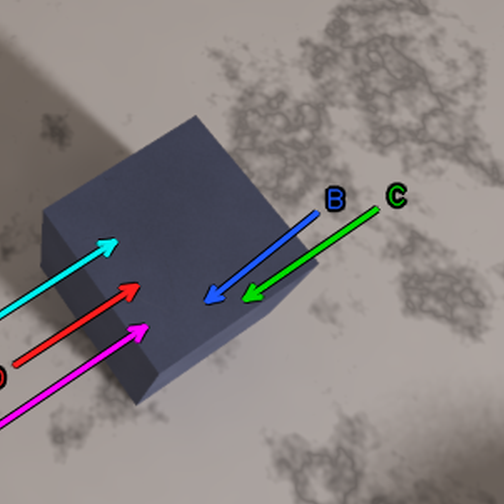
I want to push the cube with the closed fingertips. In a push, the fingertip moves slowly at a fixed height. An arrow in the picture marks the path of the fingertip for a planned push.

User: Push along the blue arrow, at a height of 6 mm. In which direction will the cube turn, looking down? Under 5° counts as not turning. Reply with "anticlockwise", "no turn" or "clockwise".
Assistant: clockwise
